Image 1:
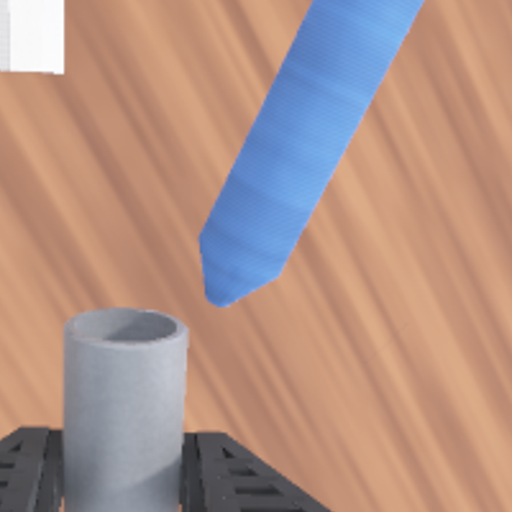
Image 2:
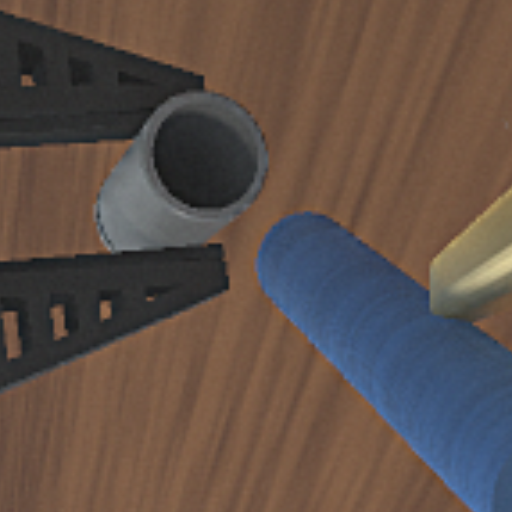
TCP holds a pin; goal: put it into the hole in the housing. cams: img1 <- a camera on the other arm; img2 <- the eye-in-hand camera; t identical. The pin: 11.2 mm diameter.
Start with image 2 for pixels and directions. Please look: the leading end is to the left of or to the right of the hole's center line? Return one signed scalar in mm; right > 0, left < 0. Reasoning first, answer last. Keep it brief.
Leading end at x=290, y=249, hole at x=206, y=155
Gap along the axis ≈ 0.7 mm
Pushed straight in, it lands at x=288, y=250
Its miss has a component of 82.7 px right
Scale that way ≈ 8.44 px/mm
Offset = 82.7 / 8.44 = 9.8 mm
Answer: 9.8

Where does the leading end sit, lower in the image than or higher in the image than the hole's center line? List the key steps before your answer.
Leading end at x=290, y=249, hole at x=206, y=155
Gap along the axis ≈ 0.7 mm
Pushed straight in, it lands at x=288, y=250
Its miss has a component of 89.3 px toward the bottom of the picture
Scale that way ≈ 8.74 px/mm
Offset = 89.3 / 8.74 = 10.2 mm
Answer: Lower

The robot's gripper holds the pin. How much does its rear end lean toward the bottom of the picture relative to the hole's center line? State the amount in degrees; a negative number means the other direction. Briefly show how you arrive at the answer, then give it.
Leading end at x=290, y=249
50 mm back along its center line: x=434, y=376
If it were straight, that would be at x=452, y=146
The difference has a component of 223.3 px toward the bottom of the picture
At about 11.82 px/mm, that's 223.3 / 11.82 = 18.9 mm
Its rear end leans asin(18.9 / 50) = 22° that way, so its leading end points toward the top of the picture
Answer: 22
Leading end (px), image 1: x=215, y=302
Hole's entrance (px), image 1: x=125, y=325
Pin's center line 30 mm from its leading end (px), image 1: x=327, y=79
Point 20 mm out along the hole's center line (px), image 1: x=130, y=156
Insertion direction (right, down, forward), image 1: [-0.03, 0.93, 0.36]
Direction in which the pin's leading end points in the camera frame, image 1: [-0.40, 0.83, 0.37]
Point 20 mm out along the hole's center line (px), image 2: x=249, y=110
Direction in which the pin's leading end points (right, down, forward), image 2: [-0.25, -0.40, 0.88]
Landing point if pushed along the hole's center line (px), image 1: x=215, y=307

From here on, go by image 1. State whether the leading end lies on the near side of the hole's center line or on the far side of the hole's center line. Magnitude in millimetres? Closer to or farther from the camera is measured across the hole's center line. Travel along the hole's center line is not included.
Far side, 9.0 mm

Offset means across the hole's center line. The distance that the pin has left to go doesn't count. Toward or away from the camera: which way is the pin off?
Away from the camera
